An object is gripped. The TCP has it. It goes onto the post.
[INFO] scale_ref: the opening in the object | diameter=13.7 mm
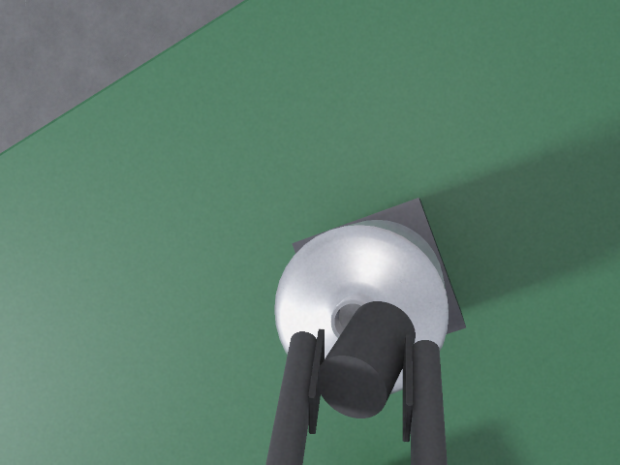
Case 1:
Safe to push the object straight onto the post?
No. Tilt the object's rear end 13 degrees right and 21 degrees up in the image, pivoting on its leading end. Move the object 9.7 mm left and 0.6 mm down in the image. Then guide it straight on.
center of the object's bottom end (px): (383, 329)
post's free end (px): (353, 322)
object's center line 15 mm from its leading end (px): (366, 360)
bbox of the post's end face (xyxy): [330, 299, 375, 344]
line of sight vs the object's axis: 36 degrees
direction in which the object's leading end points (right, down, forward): [0.39, -0.39, 0.84]
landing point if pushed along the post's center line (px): (386, 321)
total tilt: 26 degrees
